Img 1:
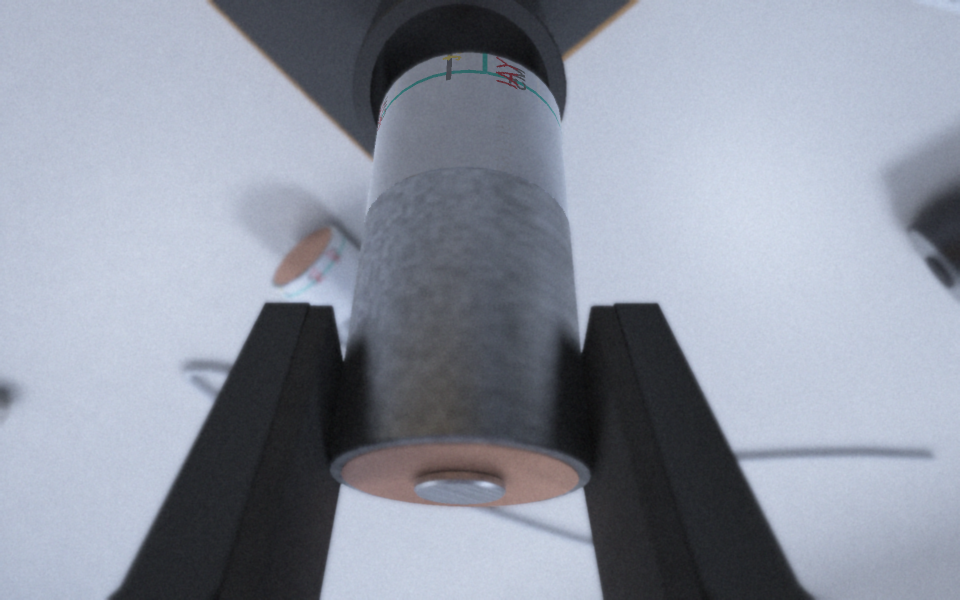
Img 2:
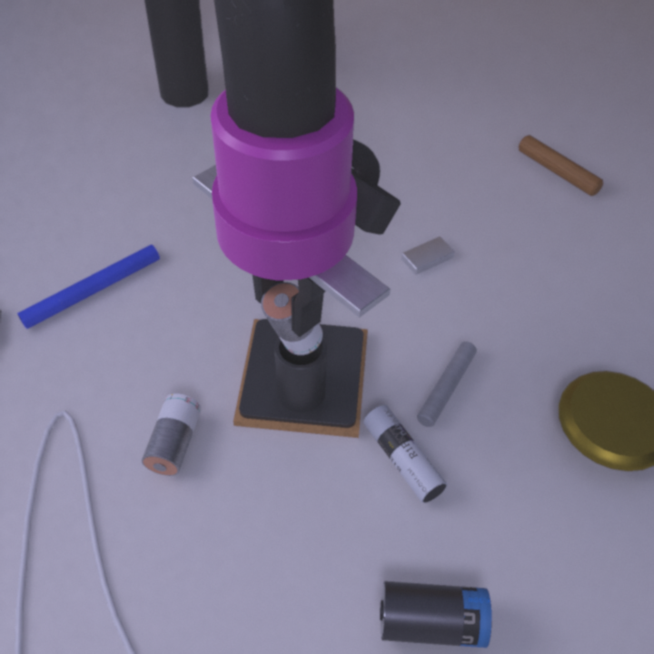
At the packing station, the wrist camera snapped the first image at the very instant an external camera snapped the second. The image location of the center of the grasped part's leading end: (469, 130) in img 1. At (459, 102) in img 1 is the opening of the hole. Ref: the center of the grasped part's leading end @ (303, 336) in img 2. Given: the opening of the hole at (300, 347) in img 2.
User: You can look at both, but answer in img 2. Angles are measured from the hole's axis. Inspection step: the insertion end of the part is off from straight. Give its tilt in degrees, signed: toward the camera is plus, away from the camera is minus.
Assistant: -12°
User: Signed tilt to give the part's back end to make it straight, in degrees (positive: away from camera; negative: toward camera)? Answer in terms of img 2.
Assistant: +12°
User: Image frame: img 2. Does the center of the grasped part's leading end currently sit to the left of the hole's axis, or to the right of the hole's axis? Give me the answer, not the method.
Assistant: right
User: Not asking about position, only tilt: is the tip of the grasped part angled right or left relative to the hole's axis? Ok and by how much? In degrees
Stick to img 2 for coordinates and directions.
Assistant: 14° right
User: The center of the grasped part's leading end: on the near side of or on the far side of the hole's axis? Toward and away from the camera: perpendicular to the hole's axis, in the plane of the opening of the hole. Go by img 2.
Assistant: near side
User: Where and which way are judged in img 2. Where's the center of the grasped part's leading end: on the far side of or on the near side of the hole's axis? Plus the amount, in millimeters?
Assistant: 0.6 mm to the near side
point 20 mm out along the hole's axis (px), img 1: (459, 158)
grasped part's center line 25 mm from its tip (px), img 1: (465, 273)
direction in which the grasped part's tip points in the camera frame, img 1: [0.02, -0.86, 0.52]
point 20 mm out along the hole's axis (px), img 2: (300, 328)
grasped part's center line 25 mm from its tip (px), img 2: (292, 319)
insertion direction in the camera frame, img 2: [-0.03, 0.62, 0.79]
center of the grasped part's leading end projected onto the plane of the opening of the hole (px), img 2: (303, 348)
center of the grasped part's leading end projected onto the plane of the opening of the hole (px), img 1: (469, 98)
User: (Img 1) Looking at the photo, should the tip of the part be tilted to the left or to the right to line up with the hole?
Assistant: To the left.
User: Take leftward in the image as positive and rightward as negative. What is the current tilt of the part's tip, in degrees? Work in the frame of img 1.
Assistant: -2°
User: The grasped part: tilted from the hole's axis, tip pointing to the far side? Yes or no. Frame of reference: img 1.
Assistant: no
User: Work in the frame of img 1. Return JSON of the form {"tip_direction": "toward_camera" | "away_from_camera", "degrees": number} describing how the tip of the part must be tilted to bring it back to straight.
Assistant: {"tip_direction": "away_from_camera", "degrees": 18}
